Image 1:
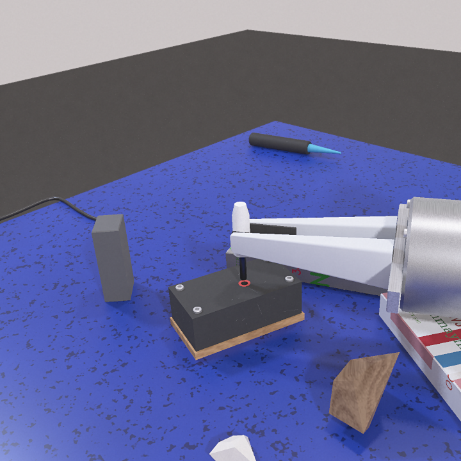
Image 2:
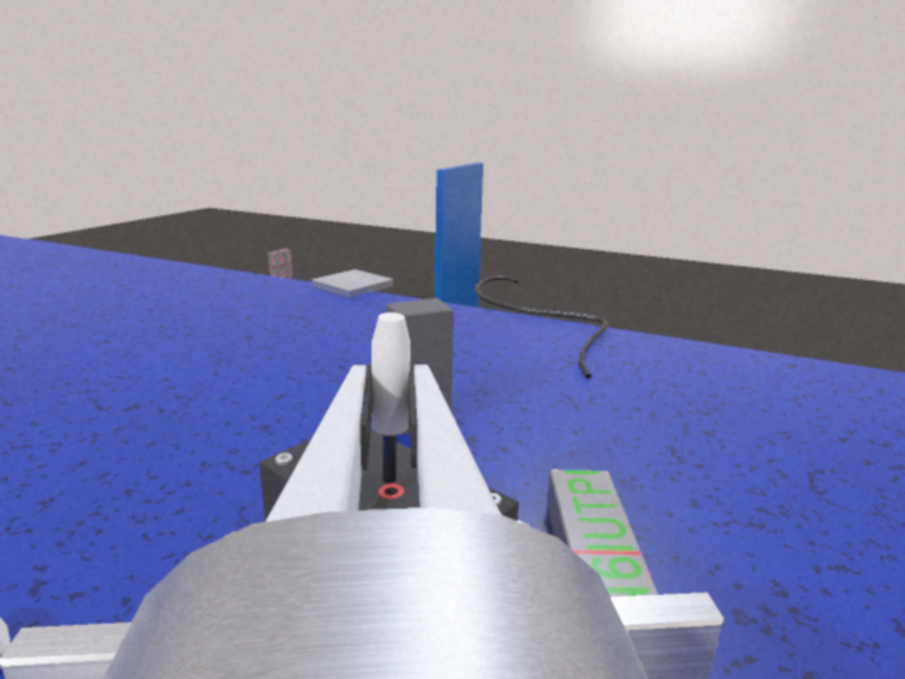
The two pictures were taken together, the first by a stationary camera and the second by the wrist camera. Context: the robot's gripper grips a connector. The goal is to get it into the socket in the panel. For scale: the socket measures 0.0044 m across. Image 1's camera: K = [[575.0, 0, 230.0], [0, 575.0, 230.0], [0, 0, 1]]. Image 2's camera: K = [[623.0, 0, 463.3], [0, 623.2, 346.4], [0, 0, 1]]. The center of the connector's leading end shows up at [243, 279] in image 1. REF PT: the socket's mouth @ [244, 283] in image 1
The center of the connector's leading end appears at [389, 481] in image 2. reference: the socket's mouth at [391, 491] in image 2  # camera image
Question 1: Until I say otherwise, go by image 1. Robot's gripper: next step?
It's lined up and straight, so slide it straight in.
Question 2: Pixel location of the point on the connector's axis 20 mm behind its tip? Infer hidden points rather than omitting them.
[242, 250]
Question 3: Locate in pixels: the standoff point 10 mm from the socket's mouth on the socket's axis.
[243, 269]
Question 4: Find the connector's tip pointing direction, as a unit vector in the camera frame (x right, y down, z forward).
[0.05, 0.89, 0.45]
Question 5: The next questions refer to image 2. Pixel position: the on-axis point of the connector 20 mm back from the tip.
[390, 419]
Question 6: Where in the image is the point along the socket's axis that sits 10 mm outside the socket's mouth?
[390, 461]
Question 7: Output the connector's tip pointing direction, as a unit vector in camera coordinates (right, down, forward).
[-0.05, 0.93, 0.36]
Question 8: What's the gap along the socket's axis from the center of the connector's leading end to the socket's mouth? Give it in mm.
3.1 mm
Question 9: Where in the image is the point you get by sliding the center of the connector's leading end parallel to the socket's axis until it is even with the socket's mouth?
[389, 490]
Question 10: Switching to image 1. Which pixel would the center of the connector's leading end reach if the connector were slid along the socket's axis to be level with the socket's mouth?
[243, 283]
